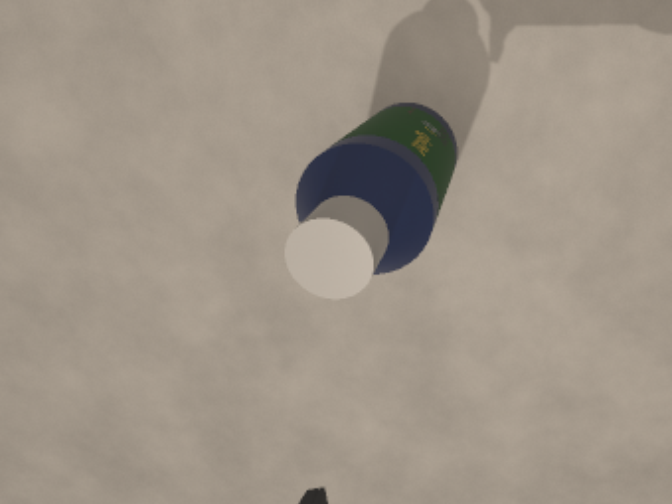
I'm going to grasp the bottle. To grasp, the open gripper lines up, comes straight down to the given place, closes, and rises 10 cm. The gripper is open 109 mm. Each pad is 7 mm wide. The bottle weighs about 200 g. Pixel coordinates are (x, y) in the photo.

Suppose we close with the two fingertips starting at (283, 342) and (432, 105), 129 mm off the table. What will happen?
It's held firmly, and lifts cleanly.
